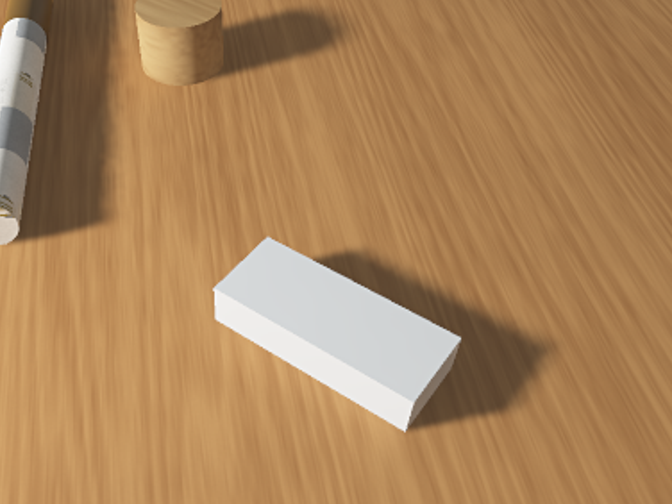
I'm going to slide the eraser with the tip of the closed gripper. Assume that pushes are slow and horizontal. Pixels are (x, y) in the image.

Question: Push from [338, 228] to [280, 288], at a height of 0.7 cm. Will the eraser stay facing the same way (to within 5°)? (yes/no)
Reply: no
